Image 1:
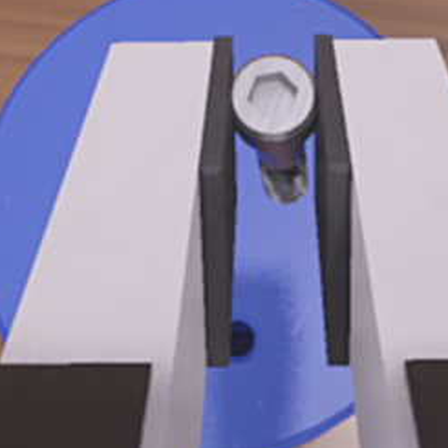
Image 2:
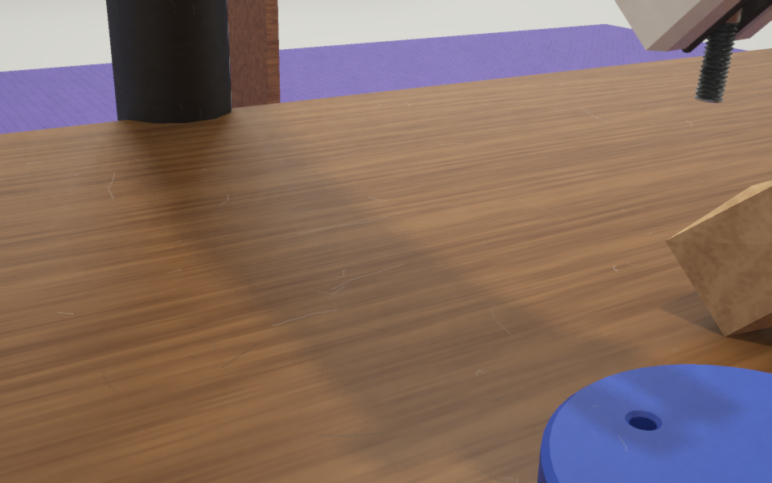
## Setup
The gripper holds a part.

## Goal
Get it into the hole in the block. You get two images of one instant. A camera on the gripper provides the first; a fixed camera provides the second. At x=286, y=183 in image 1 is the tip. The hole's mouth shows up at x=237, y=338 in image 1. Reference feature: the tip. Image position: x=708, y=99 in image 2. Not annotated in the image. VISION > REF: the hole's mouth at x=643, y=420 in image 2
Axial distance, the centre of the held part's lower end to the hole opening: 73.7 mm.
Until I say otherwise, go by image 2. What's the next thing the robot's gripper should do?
Swing the part's top 3° left, pivoting on its tip. Move the part 0.0029 m left and 0.0110 m away from the camera. Then guide it straight in.
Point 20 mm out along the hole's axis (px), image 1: x=232, y=324
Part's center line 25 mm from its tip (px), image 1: x=274, y=105
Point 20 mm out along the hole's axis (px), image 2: x=655, y=339
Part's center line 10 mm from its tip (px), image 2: x=720, y=42
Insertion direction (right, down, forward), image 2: [-0.02, 0.93, 0.37]
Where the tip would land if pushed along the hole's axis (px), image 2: x=653, y=450
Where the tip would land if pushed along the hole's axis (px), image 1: x=283, y=287

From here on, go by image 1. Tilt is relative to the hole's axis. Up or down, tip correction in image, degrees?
Up 2°

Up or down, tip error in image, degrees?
Down 2°
